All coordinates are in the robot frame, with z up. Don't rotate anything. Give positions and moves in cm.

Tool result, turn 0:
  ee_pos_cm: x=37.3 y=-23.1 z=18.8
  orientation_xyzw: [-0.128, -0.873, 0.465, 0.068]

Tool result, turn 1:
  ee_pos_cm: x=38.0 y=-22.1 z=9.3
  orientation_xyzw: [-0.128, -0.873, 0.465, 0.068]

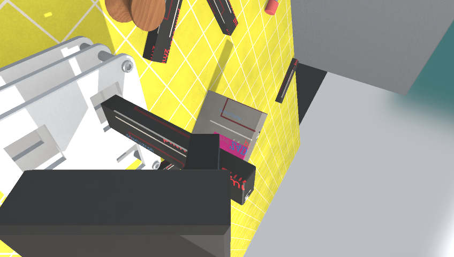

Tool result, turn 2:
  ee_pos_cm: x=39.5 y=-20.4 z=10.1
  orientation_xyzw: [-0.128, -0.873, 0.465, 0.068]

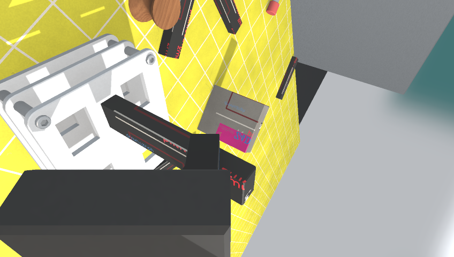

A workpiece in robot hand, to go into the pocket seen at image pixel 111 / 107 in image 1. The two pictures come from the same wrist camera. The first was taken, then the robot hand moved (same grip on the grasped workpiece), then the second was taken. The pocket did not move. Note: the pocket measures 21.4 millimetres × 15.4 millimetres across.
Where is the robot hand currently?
x=39.5 y=-20.4 z=10.1
